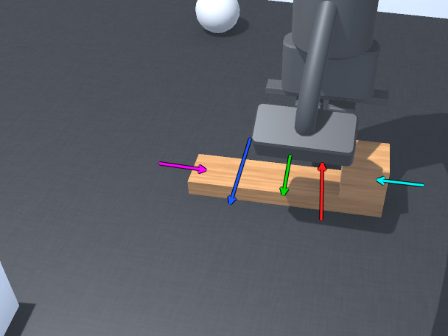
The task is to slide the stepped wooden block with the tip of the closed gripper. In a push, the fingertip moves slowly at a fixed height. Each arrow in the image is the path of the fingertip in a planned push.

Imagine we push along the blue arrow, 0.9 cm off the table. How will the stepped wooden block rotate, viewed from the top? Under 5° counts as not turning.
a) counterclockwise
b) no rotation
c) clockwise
a
